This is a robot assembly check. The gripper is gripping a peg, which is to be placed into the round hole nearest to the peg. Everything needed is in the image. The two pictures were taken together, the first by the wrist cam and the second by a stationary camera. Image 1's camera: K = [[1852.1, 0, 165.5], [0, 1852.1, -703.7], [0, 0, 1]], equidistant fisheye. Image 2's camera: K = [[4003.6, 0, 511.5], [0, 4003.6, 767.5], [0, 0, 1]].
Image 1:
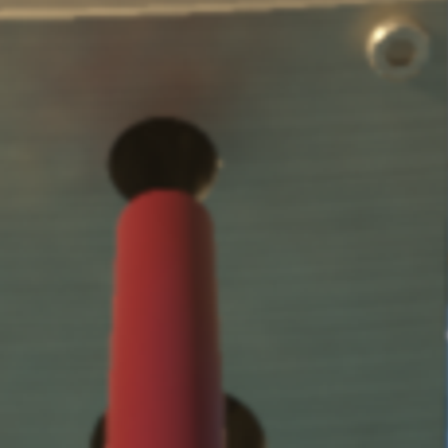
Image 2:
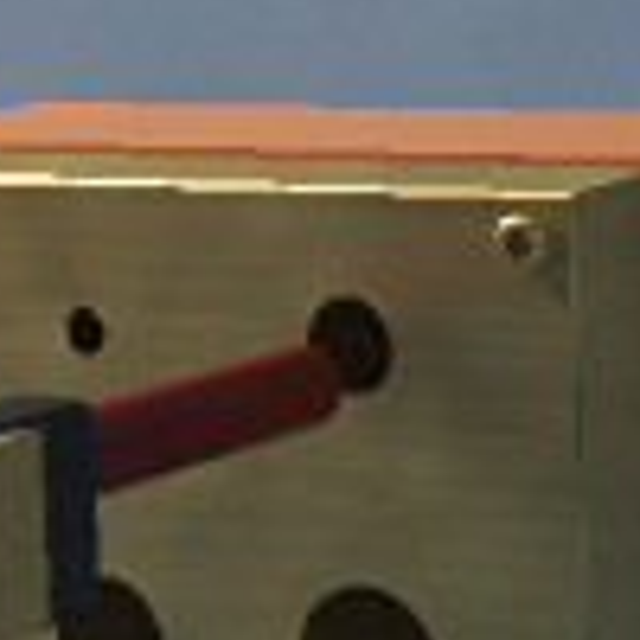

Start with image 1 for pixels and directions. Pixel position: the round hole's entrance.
[163, 165]
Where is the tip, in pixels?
[166, 228]
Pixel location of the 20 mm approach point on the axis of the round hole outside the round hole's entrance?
[163, 260]
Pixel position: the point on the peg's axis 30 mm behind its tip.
[166, 394]
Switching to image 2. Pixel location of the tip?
[308, 385]
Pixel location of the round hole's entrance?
[349, 346]
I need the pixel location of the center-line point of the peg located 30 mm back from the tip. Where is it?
[144, 435]
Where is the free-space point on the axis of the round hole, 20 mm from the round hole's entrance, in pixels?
[245, 377]
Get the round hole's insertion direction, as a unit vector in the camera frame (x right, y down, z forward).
[0.52, -0.25, 0.82]
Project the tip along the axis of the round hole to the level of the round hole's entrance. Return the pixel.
[352, 371]
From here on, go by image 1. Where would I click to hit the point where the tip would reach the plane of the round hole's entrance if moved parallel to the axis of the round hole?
[166, 189]
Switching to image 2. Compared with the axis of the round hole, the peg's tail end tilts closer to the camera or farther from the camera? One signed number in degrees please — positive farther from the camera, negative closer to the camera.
0.0
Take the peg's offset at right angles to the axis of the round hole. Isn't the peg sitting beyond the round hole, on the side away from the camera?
Yes
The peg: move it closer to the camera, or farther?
Closer
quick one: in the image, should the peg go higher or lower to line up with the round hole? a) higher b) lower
a
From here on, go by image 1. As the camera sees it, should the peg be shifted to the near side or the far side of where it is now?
the near side
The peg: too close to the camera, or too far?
Too far
